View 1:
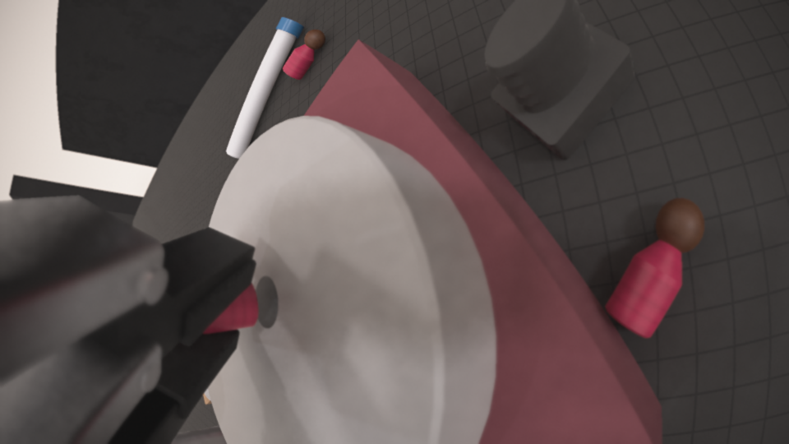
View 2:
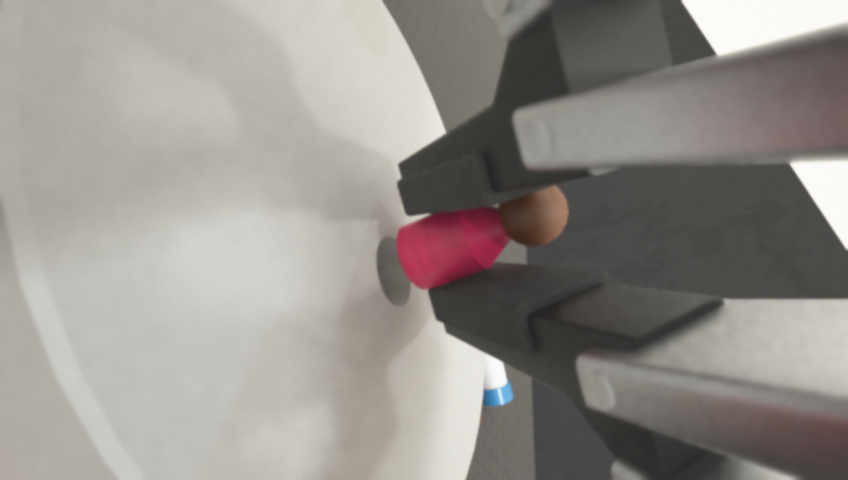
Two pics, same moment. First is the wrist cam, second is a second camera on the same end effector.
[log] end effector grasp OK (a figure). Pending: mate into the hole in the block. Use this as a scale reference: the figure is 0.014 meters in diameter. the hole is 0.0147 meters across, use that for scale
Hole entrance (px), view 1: [265, 302]
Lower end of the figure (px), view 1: [249, 301]
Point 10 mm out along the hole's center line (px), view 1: [232, 302]
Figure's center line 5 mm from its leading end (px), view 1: [232, 303]
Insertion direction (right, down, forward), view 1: [0.66, 0.12, 0.74]
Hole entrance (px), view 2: [394, 271]
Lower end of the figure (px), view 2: [413, 258]
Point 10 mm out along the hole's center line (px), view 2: [439, 261]
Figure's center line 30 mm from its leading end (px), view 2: [554, 203]
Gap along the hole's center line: 0.0038 m
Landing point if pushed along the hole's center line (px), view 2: [397, 261]
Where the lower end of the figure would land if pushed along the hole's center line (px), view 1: [261, 301]
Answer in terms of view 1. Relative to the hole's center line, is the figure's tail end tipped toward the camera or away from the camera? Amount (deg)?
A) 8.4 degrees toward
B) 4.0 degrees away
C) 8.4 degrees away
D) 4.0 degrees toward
B
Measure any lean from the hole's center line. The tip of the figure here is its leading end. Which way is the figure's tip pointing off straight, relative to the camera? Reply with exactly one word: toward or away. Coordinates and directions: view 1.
toward
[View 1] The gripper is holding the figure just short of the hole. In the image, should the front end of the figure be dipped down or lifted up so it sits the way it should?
down
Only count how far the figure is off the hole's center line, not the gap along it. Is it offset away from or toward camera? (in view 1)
Away
